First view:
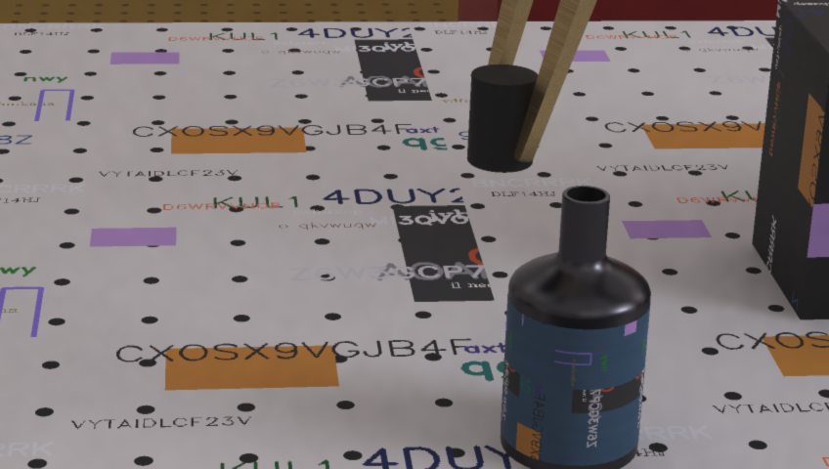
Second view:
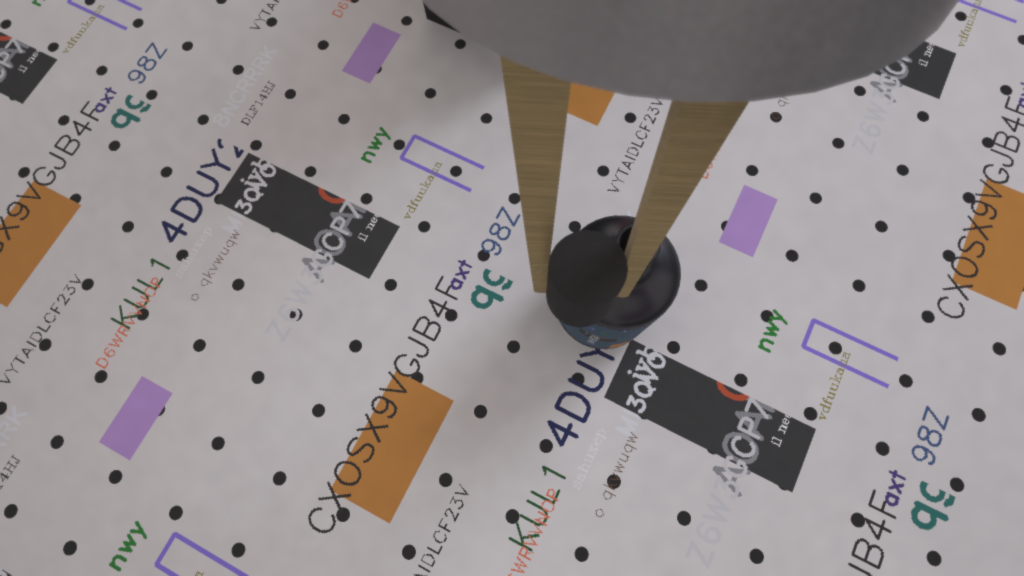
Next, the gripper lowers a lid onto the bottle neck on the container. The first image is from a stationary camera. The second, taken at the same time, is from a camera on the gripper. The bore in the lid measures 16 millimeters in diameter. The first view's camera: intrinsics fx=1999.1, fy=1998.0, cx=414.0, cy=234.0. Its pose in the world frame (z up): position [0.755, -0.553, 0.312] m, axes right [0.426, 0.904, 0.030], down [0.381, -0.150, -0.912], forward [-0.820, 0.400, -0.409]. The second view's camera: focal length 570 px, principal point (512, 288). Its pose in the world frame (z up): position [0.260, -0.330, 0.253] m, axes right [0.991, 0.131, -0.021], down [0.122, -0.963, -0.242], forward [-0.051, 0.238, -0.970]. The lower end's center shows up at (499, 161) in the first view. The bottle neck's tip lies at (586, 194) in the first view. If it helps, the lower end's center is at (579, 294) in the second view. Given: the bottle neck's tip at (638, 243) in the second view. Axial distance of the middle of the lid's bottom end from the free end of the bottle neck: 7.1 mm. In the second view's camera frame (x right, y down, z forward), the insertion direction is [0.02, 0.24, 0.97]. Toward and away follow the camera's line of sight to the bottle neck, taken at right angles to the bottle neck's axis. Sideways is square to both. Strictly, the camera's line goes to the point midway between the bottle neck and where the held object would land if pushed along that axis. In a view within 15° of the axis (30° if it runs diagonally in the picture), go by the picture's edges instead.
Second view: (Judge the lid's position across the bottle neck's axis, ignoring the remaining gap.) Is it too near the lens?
Yes
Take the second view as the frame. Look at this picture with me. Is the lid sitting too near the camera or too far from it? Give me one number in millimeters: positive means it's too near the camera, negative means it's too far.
+25.1 mm
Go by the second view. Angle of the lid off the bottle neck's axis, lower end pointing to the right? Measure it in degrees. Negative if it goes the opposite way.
1
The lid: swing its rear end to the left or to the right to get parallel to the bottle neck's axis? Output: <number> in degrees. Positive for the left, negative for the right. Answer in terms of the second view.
-1
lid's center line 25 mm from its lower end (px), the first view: (504, 80)
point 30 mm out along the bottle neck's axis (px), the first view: (593, 98)
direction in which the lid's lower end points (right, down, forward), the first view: [-0.04, 0.92, 0.39]
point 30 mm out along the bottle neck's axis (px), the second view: (660, 206)
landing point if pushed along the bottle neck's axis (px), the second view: (577, 300)
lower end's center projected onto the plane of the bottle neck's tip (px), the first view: (498, 183)
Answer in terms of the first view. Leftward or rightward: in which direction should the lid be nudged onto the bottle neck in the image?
Rightward
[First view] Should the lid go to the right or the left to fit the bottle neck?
It should go to the right.
